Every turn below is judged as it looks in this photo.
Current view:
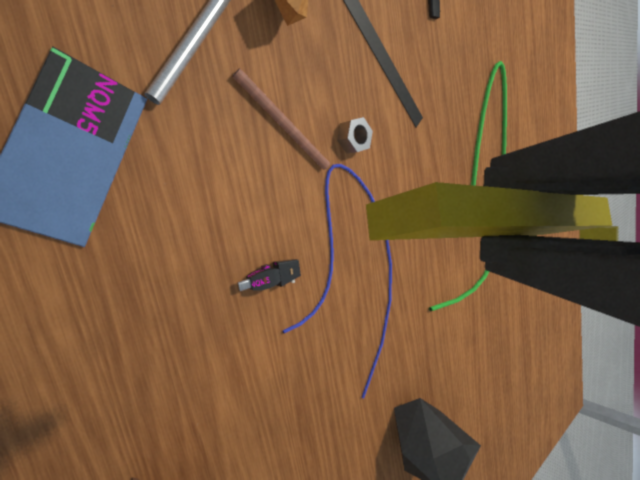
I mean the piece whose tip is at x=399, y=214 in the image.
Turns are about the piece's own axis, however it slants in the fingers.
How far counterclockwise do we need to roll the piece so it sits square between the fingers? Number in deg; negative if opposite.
-12

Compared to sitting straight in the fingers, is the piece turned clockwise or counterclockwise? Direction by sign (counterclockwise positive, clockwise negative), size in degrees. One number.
12
